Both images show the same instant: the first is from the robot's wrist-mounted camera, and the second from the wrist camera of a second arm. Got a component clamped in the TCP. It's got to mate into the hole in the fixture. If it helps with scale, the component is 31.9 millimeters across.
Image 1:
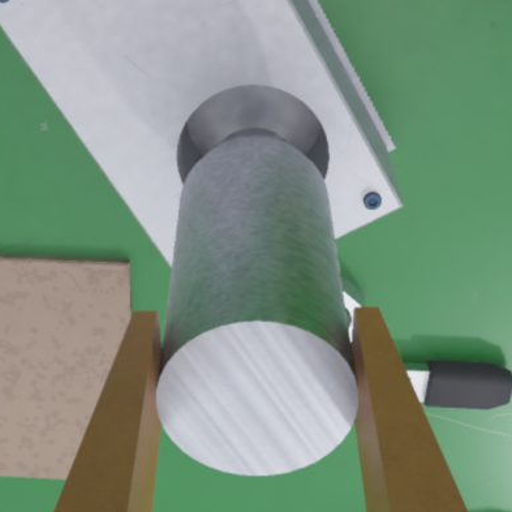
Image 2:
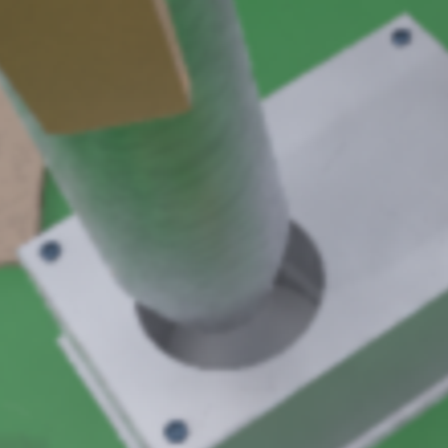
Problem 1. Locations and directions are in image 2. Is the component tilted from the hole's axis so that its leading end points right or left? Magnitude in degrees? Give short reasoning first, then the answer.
Leading end at [218, 284]
30 mm back along its center line: [179, 191]
If it were straight, that would be at [187, 187]
The difference has a component of 8.9 px left
At about 6.36 px/mm, that's 8.9 / 6.36 = 1.4 mm
Its back end leans asin(1.4 / 30) = 3° that way, so its leading end points right
So: right, 3°

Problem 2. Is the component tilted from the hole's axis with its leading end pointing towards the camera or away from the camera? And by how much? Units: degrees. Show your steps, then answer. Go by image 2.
Leading end at [218, 284]
30 mm back along its center line: [179, 191]
If it were straight, that would be at [187, 187]
The difference has a component of 1.1 px towards the camera
At about 5.08 px/mm, that's 1.1 / 5.08 = 0.2 mm
Its back end leans asin(0.2 / 30) = 0° that way
So: 0°

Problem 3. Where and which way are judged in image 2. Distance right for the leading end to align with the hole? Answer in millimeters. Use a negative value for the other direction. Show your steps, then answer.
Leading end at [218, 284], hole at [228, 284]
Gap along the axis ≈ 0.6 mm
Pushed straight in, it lands at [218, 286]
Its miss has a component of 10.1 px left
Scale that way ≈ 5.52 px/mm
Offset = 10.1 / 5.52 = 1.8 mm
So: 1.8

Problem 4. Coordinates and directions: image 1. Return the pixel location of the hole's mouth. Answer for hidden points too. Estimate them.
[252, 159]

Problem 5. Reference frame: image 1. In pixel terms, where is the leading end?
[253, 167]

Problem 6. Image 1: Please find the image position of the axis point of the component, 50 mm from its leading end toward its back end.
[255, 286]

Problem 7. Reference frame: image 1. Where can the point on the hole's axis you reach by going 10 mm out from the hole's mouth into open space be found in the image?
[252, 177]

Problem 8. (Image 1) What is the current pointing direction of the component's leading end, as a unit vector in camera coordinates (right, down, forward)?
[0.04, -0.57, 0.82]

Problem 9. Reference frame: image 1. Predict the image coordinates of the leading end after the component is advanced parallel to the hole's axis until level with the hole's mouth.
[253, 166]

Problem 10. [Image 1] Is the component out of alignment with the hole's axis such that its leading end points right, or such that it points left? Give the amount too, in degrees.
left, 1°
